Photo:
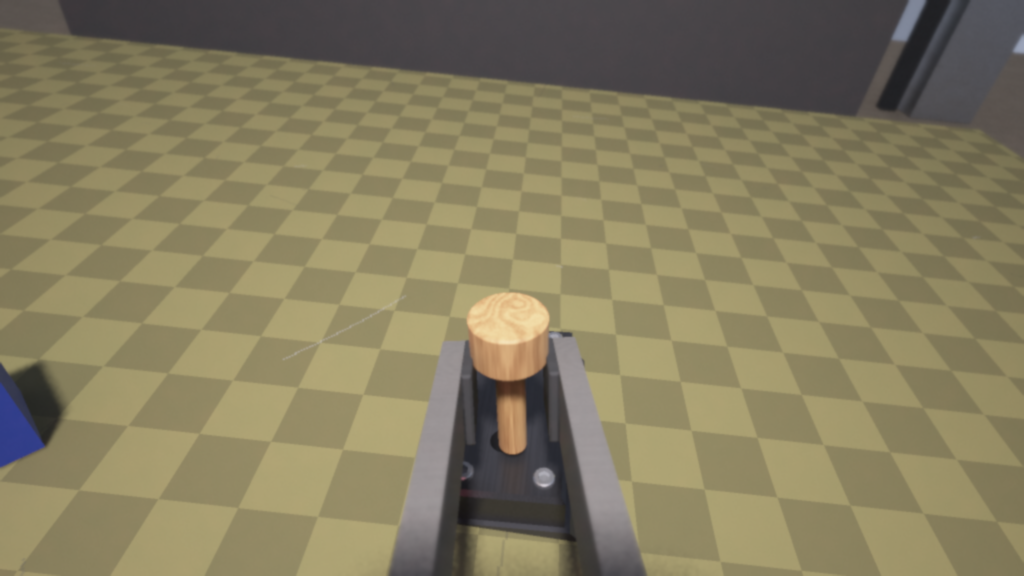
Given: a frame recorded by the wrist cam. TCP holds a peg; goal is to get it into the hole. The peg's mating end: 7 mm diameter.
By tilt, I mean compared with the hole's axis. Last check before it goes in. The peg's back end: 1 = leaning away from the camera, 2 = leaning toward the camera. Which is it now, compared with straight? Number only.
1
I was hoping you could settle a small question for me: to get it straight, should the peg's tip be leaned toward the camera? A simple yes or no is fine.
No
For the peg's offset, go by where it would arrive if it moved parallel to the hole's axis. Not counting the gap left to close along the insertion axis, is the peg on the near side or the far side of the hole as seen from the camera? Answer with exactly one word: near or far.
near
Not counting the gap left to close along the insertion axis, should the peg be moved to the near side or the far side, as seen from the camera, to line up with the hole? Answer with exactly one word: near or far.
far
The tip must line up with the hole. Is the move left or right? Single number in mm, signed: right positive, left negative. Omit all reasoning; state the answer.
-2.2
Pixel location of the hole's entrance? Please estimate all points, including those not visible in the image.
[504, 440]
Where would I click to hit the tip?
[512, 442]
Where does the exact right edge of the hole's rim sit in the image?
[518, 440]
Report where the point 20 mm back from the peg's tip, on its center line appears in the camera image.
[510, 386]
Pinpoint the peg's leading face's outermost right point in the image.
[526, 442]
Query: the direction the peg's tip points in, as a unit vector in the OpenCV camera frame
[0.03, 0.82, 0.58]
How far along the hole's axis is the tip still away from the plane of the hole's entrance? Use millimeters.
2.1 mm
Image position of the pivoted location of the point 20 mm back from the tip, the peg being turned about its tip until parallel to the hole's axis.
[510, 388]
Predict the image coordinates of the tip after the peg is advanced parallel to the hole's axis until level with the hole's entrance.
[512, 448]
